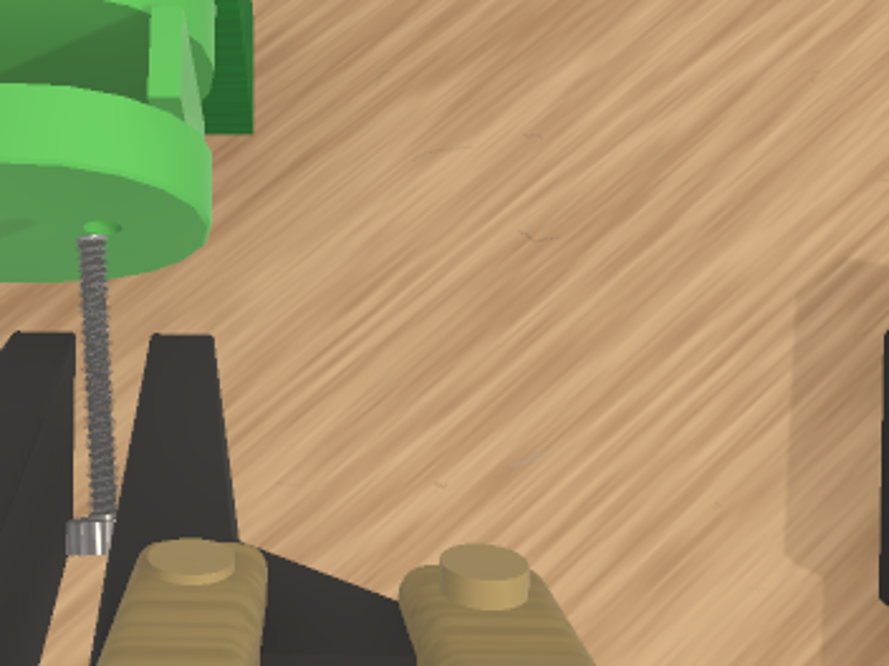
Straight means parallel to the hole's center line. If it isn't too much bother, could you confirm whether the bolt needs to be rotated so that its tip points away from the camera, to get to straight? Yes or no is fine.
Yes
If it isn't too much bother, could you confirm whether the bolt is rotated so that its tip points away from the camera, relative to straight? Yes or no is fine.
No
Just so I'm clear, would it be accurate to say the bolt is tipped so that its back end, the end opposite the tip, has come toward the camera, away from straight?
No
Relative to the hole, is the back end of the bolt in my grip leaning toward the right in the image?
Yes
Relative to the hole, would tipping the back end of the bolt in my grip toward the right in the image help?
No
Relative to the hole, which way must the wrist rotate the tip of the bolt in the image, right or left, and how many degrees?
Right, 6 degrees
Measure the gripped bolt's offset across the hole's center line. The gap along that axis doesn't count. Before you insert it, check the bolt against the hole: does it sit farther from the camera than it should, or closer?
Closer
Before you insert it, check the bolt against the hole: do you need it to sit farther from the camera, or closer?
Farther
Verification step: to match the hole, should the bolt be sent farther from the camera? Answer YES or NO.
YES
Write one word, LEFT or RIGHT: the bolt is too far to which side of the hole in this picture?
LEFT
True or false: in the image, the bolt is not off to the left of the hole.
False
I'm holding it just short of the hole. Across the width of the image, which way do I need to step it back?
To the right.
